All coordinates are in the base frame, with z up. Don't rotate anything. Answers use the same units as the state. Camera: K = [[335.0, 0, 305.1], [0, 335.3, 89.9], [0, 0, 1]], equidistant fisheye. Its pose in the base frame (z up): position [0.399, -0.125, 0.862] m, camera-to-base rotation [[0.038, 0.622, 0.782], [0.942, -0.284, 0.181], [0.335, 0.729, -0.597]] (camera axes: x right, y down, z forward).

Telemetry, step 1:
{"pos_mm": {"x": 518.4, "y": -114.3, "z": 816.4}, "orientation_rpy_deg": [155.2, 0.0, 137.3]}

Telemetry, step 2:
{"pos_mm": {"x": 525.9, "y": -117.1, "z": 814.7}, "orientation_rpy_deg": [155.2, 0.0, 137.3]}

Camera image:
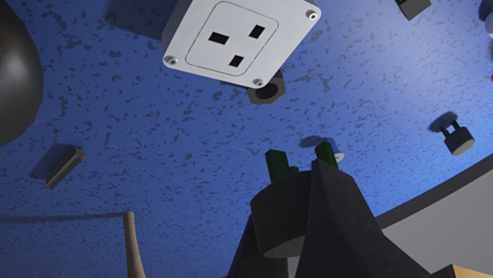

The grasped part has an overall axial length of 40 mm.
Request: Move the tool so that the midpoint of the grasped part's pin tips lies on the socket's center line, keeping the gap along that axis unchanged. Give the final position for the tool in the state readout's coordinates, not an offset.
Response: {"x": 516.9, "y": -126.7, "z": 814.7}
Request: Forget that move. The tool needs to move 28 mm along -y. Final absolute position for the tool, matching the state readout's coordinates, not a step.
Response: {"x": 525.9, "y": -145.1, "z": 814.7}
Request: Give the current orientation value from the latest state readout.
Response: [155.2, 0.0, 137.3]
